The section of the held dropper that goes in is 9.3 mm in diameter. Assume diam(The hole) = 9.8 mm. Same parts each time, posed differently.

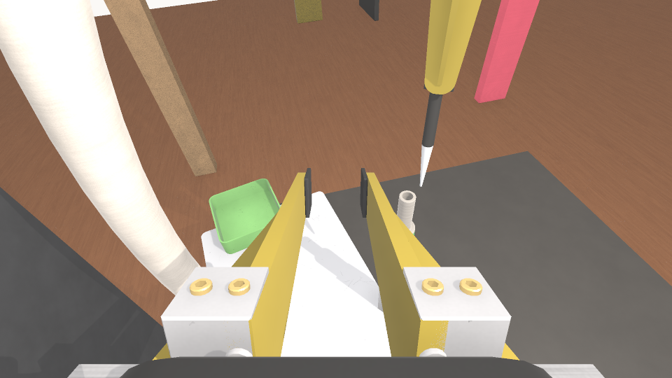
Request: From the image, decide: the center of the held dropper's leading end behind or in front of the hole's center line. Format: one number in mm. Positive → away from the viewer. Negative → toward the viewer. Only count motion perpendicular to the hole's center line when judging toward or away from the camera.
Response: 12

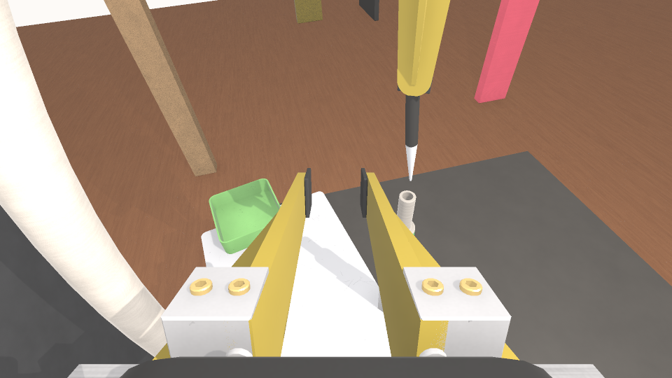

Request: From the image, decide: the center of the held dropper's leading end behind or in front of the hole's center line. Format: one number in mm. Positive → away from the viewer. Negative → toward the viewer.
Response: 8

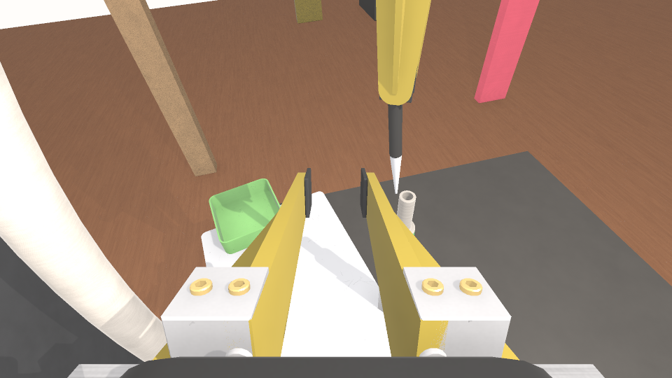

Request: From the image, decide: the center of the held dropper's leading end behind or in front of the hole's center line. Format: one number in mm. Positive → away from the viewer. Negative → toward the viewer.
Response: -7

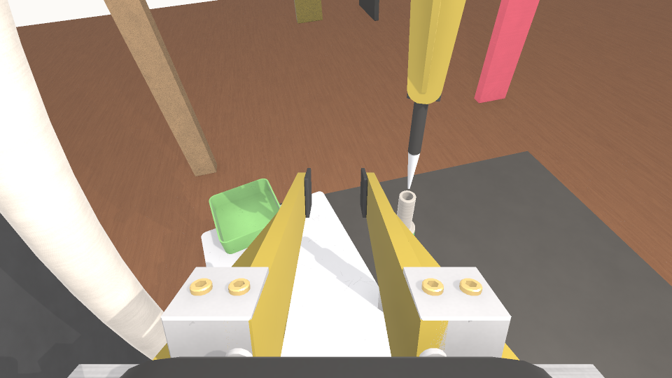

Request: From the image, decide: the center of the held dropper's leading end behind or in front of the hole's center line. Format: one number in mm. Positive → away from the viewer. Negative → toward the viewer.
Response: 0

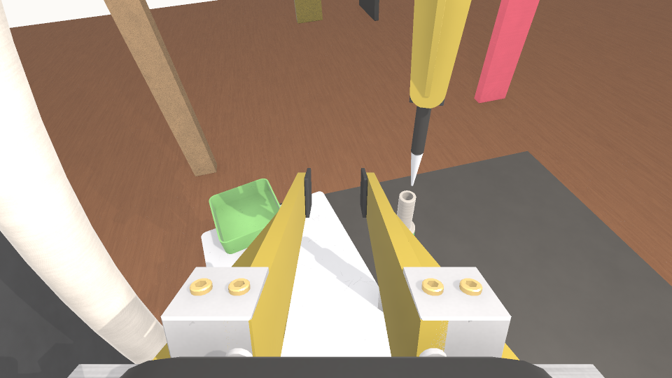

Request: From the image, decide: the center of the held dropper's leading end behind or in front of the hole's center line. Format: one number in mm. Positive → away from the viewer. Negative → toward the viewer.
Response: 4

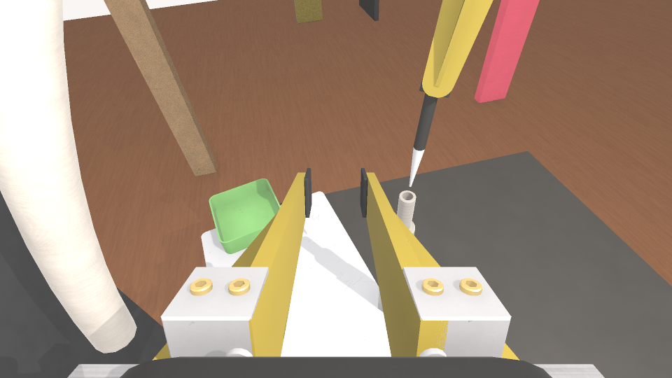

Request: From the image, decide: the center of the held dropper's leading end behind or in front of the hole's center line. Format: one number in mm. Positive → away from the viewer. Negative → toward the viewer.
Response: 10

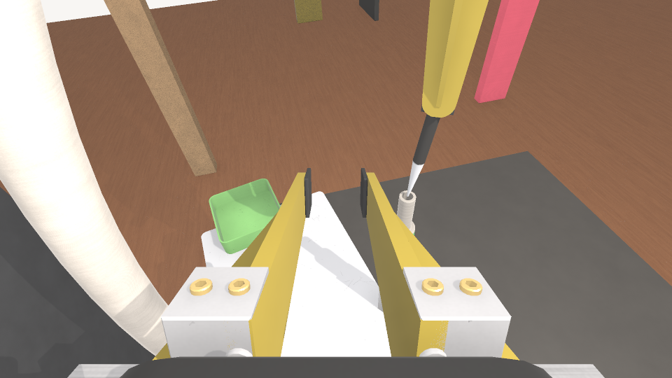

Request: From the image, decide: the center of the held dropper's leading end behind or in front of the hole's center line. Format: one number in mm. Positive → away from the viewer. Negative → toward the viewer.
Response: 0

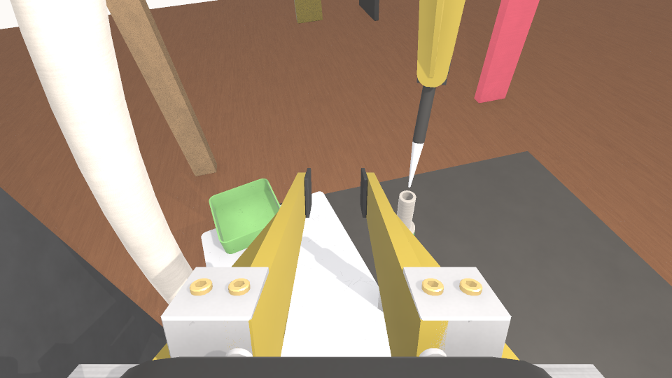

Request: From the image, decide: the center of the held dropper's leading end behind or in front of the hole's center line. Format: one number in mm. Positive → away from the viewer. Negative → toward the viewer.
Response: 3
